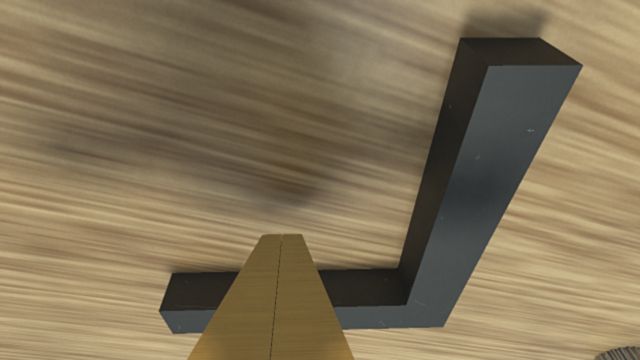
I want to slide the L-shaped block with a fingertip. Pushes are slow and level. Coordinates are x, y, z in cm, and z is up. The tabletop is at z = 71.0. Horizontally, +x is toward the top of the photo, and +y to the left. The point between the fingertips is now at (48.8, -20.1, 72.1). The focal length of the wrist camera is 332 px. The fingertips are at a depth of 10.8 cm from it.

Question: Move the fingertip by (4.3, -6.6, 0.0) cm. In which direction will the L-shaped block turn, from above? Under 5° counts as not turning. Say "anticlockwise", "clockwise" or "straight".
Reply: clockwise
